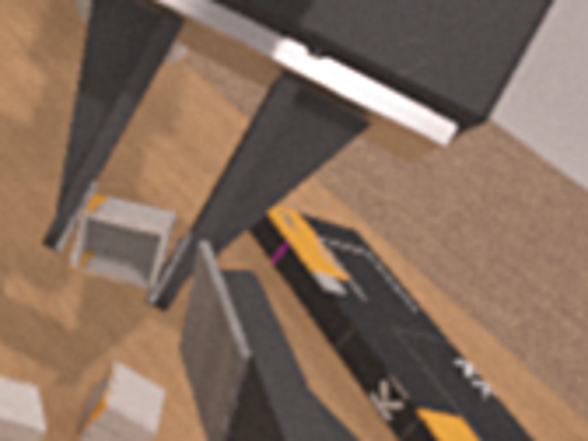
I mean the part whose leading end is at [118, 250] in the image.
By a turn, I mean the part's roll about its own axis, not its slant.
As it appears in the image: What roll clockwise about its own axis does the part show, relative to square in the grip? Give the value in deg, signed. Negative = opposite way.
-16.1

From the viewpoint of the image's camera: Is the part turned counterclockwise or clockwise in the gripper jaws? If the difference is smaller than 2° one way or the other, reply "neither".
counterclockwise

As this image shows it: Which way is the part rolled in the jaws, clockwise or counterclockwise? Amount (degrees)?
counterclockwise, 16.1°

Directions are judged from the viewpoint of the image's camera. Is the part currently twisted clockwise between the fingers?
no
